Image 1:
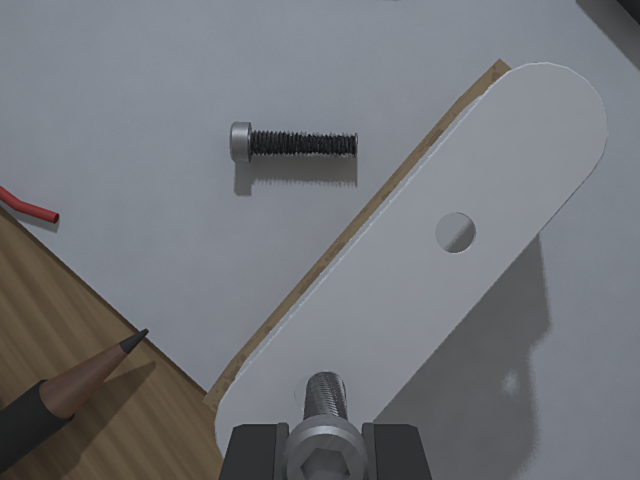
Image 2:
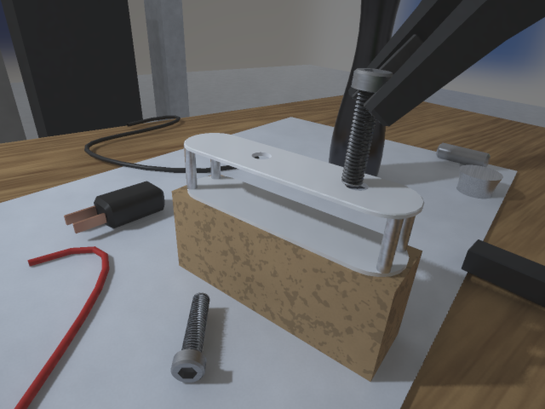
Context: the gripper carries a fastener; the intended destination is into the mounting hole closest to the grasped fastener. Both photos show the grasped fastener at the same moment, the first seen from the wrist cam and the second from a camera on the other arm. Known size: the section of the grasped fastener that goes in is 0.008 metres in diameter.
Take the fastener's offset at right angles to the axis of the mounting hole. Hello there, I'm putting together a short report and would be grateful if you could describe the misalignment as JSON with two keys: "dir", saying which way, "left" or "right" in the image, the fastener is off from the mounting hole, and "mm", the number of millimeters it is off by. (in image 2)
{"dir": "left", "mm": 2}

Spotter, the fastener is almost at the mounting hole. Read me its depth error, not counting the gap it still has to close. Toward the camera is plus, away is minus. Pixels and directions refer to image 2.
-2 mm

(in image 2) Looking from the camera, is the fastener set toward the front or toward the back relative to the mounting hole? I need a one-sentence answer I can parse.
It is set toward the back.

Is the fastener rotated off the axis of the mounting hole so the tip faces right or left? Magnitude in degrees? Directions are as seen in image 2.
Left, 2°

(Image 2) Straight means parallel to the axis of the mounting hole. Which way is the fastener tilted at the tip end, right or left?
Left
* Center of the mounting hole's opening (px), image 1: (314, 394)
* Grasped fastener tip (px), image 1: (325, 388)
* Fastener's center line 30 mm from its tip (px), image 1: (325, 447)
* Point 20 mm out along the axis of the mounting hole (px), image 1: (312, 426)
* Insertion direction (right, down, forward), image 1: [0.00, -0.02, 1.00]
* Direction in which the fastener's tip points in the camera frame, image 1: [0.00, -0.06, 1.00]
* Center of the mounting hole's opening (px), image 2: (356, 185)
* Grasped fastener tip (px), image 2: (351, 182)
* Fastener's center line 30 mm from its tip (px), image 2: (368, 98)
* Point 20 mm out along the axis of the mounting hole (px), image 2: (366, 131)
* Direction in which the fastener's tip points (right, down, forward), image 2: [-0.08, 0.88, 0.47]
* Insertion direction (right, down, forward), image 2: [-0.04, 0.88, 0.47]
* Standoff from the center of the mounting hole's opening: 0 mm
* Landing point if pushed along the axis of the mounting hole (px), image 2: (351, 182)
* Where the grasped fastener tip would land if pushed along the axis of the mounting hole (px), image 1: (325, 388)
